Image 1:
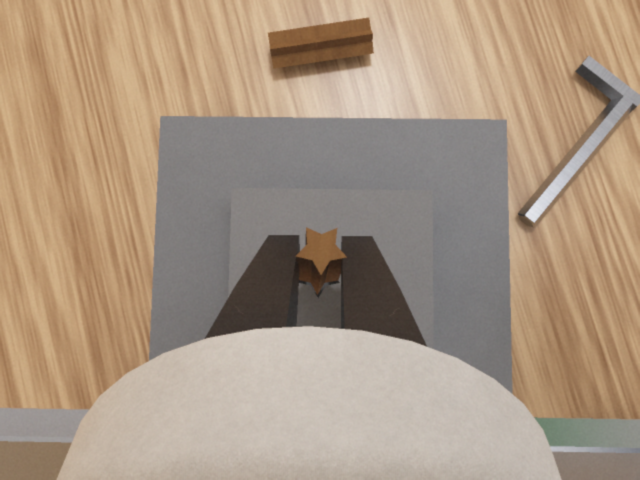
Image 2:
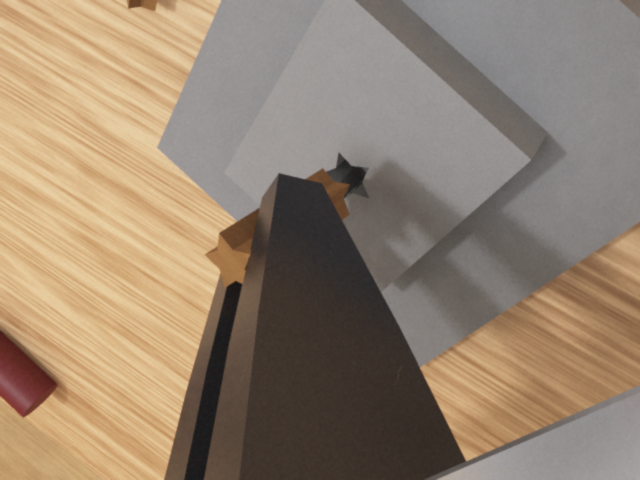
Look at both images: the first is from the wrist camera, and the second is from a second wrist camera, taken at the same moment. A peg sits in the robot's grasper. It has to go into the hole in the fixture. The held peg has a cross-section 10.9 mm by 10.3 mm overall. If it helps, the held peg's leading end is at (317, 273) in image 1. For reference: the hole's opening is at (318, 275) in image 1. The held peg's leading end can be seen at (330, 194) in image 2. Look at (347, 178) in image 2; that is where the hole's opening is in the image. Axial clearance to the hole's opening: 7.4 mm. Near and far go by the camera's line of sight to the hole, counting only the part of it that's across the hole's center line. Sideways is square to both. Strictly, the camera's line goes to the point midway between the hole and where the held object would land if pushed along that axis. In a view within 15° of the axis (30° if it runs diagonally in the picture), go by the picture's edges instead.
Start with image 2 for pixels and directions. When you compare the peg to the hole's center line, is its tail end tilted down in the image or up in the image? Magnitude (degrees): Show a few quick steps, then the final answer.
Tip at (330, 194)
30 mm back along its center line: (236, 259)
If it were straight, that would be at (246, 275)
The difference has a component of 18.3 px up in the image
At about 5.9 px/mm, that's 18.3 / 5.9 = 3.1 mm
Its tail end leans asin(3.1 / 30) = 6° that way, so its tip points down in the image
=> up, 6°
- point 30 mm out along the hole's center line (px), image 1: (316, 267)
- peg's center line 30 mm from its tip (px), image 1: (321, 250)
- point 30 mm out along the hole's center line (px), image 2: (270, 253)
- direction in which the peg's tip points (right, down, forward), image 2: [0.54, -0.42, 0.73]
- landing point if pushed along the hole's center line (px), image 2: (346, 178)
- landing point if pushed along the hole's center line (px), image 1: (318, 274)
